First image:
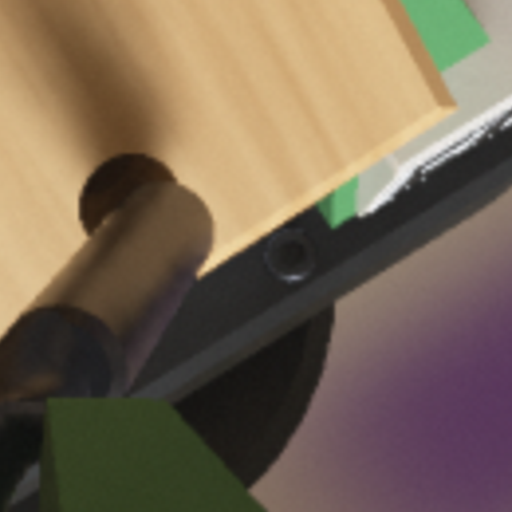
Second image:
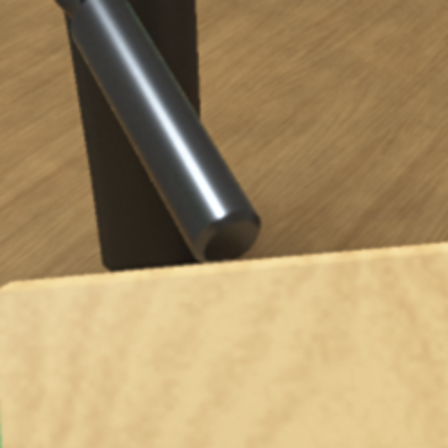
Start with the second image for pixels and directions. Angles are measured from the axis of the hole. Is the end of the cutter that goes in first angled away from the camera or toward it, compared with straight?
toward
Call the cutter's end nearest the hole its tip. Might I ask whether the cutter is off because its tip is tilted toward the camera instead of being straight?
Yes
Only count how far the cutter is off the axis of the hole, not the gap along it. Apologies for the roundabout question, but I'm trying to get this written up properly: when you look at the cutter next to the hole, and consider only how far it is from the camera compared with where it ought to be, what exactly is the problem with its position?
It's too close to the camera
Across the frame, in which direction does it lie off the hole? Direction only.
right
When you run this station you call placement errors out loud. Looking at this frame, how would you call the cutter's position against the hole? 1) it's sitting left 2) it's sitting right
2
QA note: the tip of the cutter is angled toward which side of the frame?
Right
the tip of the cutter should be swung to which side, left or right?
left
